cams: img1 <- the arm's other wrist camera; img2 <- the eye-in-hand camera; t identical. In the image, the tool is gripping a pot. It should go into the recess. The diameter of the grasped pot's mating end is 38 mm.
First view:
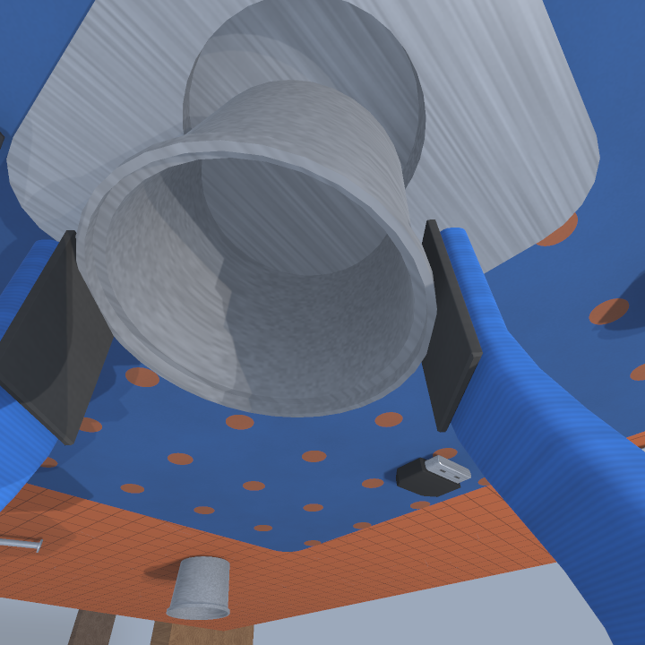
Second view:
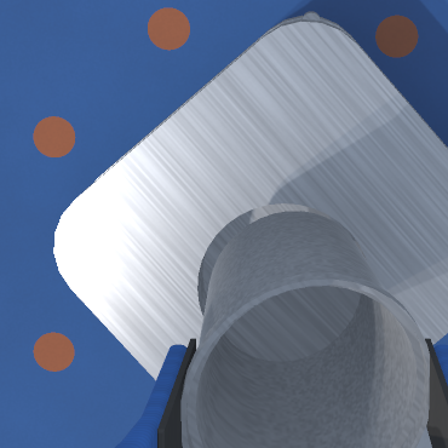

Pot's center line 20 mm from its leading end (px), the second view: [301, 348]
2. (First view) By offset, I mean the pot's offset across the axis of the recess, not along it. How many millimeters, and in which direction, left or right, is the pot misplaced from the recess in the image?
1 mm, left
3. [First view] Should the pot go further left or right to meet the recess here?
right
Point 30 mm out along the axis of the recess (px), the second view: [276, 381]
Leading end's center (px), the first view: [298, 194]
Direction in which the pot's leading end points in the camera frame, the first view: [0.14, -0.70, 0.70]
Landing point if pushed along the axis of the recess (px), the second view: [290, 266]
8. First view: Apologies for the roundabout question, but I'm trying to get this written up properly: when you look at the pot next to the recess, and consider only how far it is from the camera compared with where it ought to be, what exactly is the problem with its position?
It's too far from the camera
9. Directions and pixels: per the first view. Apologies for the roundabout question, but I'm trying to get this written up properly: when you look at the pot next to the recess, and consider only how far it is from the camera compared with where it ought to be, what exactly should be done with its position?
Move it closer to the camera
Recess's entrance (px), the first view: [305, 143]
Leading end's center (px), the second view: [288, 287]
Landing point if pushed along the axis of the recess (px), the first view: [299, 173]
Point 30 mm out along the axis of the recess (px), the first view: [306, 232]
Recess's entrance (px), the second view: [284, 288]
